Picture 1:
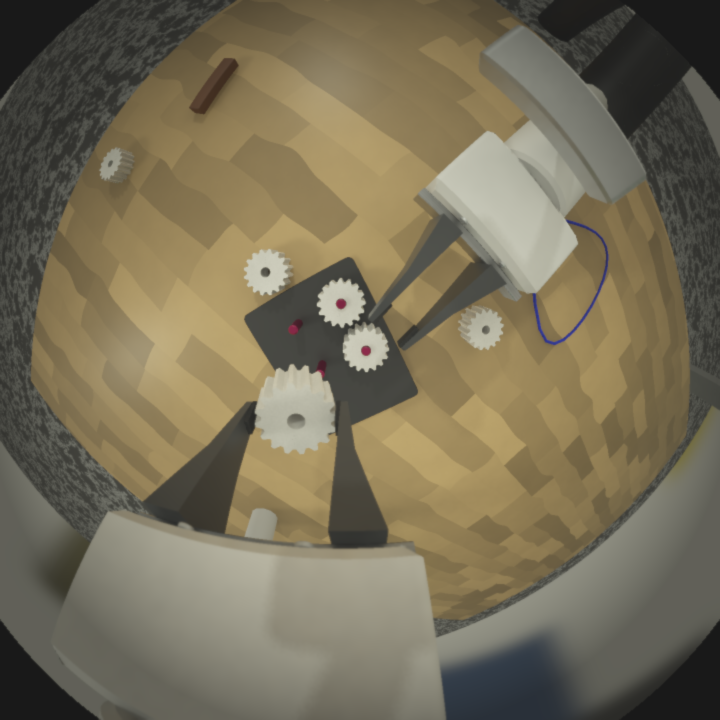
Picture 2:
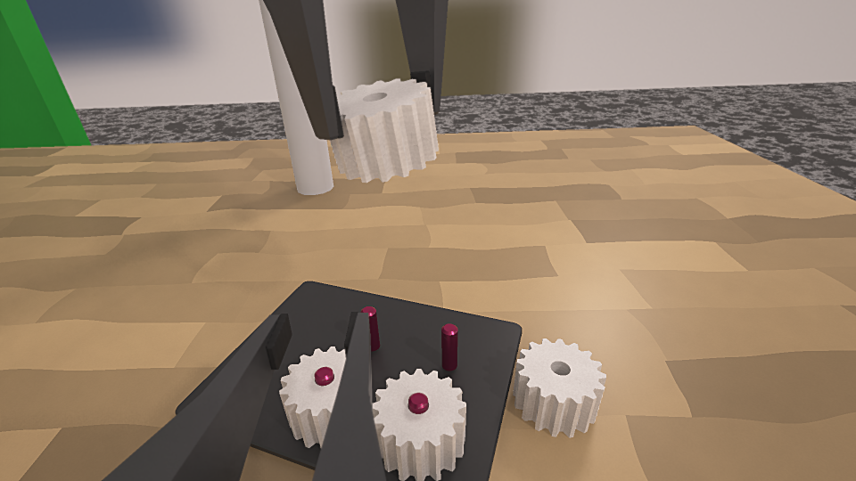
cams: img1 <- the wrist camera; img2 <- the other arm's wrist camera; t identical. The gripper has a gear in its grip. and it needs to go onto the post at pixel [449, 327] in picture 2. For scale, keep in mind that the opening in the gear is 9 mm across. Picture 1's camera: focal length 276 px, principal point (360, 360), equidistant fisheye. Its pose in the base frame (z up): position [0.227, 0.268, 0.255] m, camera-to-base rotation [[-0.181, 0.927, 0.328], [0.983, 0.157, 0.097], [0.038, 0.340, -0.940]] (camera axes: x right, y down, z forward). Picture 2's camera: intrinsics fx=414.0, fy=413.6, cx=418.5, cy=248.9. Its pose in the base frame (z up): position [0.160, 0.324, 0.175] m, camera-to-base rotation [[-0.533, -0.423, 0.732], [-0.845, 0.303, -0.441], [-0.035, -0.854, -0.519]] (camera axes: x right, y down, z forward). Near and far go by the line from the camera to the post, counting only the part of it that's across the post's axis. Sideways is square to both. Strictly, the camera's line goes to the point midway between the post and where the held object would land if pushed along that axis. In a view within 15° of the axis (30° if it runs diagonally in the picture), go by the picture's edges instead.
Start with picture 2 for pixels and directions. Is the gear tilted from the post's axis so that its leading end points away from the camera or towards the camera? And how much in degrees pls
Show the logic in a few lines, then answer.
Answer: Leading end at (388, 157)
20 mm back along its center line: (377, 107)
If it were straight, that would be at (384, 104)
The difference has a component of 1.4 px towards the camera
At about 0.63 px/mm, that's 1.4 / 0.63 = 2.2 mm
Its back end leans asin(2.2 / 20) = 6° that way, so its leading end points away from the camera
=> away, 6 deg
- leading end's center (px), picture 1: (296, 398)
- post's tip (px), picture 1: (292, 330)
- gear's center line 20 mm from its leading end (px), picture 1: (296, 417)
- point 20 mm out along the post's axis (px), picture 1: (287, 336)
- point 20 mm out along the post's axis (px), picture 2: (449, 296)
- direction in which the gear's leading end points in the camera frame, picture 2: [0.16, 0.78, 0.60]
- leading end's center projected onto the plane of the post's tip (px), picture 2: (401, 328)
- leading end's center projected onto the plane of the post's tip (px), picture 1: (314, 349)

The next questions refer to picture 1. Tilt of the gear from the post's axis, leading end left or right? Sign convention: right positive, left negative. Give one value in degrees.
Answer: -8
